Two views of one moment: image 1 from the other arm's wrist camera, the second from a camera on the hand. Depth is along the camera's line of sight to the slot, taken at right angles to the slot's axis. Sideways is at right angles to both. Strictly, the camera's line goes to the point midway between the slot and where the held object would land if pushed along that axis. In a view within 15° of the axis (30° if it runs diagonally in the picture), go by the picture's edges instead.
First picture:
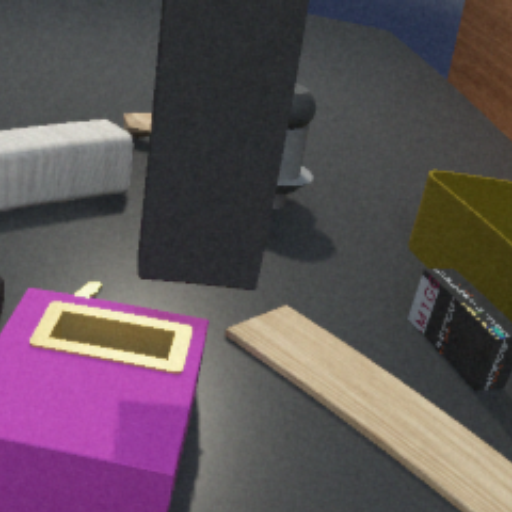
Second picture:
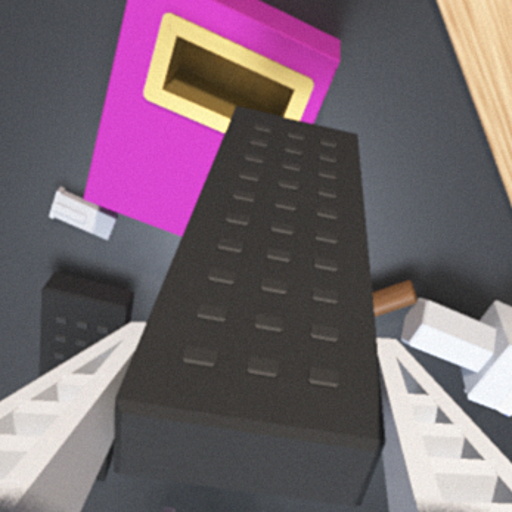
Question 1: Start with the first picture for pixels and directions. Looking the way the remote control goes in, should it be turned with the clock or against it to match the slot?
With it

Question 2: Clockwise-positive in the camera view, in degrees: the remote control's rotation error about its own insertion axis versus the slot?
-11°

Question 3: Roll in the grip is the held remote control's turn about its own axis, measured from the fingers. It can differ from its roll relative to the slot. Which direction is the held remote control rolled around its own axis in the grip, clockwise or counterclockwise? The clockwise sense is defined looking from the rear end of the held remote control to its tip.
clockwise

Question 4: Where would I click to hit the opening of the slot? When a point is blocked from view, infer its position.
(113, 334)

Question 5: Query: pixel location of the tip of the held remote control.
(195, 274)

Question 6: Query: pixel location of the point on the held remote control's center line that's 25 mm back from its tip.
(205, 209)

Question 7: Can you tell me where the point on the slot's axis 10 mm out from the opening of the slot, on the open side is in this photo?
(115, 310)

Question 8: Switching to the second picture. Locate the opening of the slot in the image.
(228, 89)

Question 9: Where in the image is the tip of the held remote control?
(293, 142)

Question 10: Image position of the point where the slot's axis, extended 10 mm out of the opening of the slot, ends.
(224, 97)

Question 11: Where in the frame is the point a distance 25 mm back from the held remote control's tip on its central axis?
(289, 171)

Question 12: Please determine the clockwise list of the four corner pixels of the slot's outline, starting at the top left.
(176, 35), (295, 89), (275, 139), (161, 89)

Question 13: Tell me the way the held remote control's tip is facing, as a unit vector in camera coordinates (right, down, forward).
[-0.01, -0.60, 0.80]

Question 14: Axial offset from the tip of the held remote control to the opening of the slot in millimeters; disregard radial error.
29.3 mm

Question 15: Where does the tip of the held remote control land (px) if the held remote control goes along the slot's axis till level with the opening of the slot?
(297, 114)

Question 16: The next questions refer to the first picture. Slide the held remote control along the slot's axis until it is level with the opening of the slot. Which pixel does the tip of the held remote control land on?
(184, 344)
